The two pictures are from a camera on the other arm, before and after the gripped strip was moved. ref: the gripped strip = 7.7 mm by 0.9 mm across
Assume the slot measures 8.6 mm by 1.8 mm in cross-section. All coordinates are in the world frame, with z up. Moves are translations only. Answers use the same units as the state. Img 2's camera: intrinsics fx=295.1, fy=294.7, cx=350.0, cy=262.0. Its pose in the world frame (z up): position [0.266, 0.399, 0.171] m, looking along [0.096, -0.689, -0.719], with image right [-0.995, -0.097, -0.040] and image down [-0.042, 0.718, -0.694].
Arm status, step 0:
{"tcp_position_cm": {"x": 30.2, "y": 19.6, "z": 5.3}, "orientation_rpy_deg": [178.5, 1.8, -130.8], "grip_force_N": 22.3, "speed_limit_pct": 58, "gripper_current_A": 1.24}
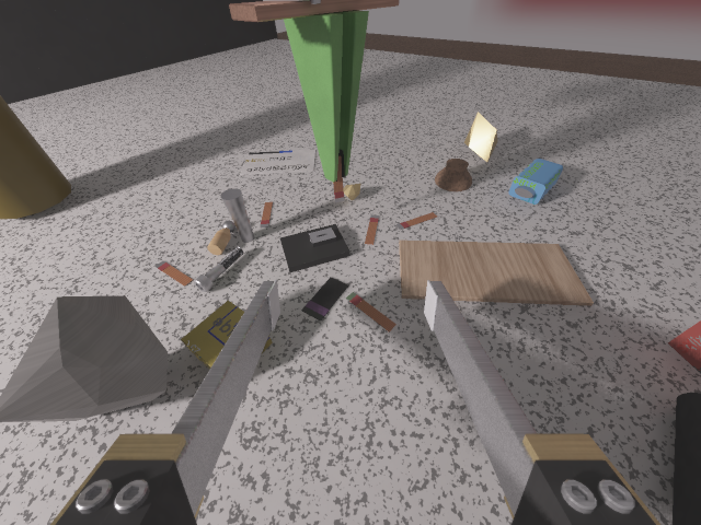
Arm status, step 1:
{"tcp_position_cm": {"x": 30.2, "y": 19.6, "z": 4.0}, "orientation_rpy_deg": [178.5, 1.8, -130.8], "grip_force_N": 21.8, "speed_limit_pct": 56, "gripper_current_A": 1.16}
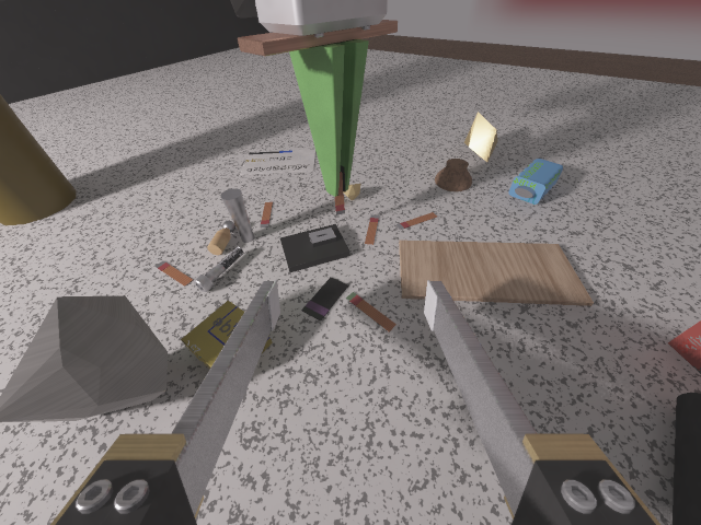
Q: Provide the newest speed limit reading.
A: 56%
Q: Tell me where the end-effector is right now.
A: {"x": 30.2, "y": 19.6, "z": 4.0}
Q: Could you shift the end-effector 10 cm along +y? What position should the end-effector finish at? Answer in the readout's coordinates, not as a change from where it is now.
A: {"x": 30.2, "y": 29.6, "z": 4.0}
